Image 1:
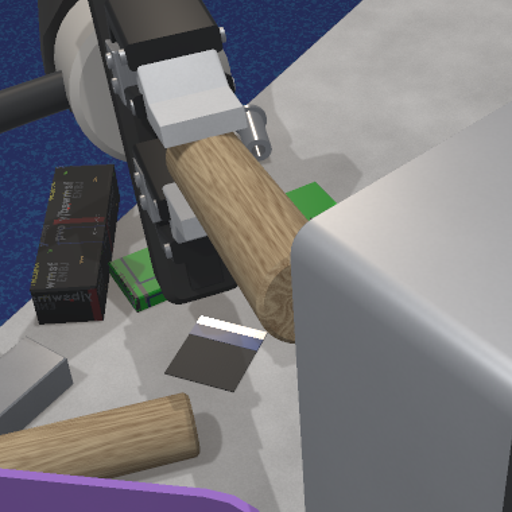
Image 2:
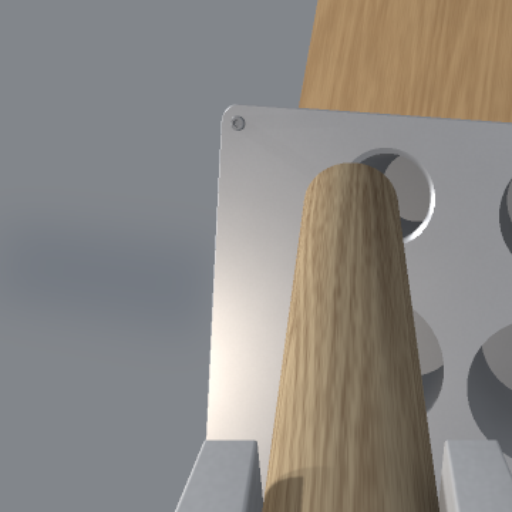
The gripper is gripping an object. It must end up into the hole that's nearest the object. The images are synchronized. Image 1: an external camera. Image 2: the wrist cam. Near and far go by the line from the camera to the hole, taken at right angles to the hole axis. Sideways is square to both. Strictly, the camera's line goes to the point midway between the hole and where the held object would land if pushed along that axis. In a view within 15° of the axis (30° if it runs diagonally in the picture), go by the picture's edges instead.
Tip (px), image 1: x=307, y=300
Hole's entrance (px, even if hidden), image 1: x=380, y=366
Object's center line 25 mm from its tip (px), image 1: x=274, y=254
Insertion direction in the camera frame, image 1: [0.69, 0.46, -0.56]
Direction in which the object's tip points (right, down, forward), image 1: [0.35, 0.36, -0.87]
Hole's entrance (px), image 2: x=385, y=197
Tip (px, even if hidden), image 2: x=350, y=203
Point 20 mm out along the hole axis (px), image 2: x=366, y=204
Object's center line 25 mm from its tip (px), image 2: x=350, y=260
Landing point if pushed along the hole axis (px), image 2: x=373, y=195
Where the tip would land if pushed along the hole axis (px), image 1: x=380, y=355
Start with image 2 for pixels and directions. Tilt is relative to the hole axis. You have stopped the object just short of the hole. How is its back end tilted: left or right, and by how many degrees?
Right, 14.4°
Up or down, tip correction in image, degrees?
Down 22.6°
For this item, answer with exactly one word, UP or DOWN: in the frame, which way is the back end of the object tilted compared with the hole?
DOWN
